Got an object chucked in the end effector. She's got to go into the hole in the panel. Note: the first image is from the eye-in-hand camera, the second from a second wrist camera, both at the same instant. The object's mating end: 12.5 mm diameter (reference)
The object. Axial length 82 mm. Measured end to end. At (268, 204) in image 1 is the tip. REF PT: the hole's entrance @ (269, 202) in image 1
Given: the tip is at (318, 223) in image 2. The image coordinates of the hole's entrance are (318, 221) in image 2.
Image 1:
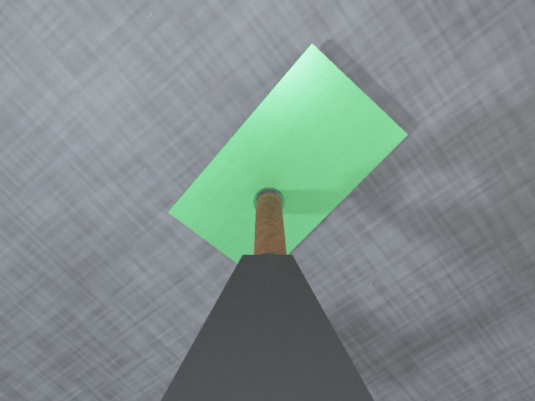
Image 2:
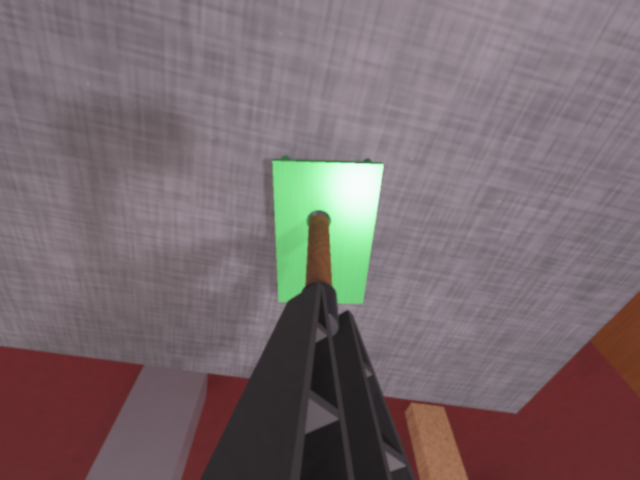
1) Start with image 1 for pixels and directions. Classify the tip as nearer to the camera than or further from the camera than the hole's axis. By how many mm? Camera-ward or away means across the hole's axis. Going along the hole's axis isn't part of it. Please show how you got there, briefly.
Image 1: tip at (268, 204), hole at (269, 202)
Image 2: tip at (318, 223), hole at (318, 221)
Let g be the gap along the axis, d the offset away from image 1's camera, and s the offset to the right in image 1
s ≈ -0.1 mm
In image 1 it looks 1.1 mm out along the axis: 0.37 g + 0.93 d = 1.1
In image 2 it looks 1.3 mm out along the axis: 0.49 g - 0.67 d + 0.55 s = 1.3
Solving: g = 2.8 mm, d = 0.1 mm
=> 0.1 mm further
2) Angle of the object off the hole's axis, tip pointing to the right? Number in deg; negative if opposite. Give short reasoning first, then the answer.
Tip at (268, 204)
30 mm back along its center line: (269, 231)
If it were straight, that would be at (269, 230)
The difference has a component of 0.4 px to the right
At about 2.37 px/mm, that's 0.4 / 2.37 = 0.2 mm
Its back end leans asin(0.2 / 30) = 0° that way
=> 0
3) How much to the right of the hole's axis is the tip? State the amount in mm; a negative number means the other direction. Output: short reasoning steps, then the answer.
Tip at (268, 204), hole at (269, 202)
Gap along the axis ≈ 2.8 mm
Pushed straight in, it lands at (268, 202)
Its miss has a component of 0.2 px to the left
Scale that way ≈ 2.04 px/mm
Offset = 0.2 / 2.04 = 0.1 mm
=> -0.1
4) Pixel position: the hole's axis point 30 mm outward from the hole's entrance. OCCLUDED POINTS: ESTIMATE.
(269, 227)
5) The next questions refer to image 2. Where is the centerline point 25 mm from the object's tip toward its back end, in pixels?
(318, 246)
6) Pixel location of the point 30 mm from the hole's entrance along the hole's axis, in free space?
(319, 248)
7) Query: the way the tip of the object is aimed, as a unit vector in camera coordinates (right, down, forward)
[0.00, -0.54, 0.84]
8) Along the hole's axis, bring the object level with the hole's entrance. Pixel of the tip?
(318, 220)
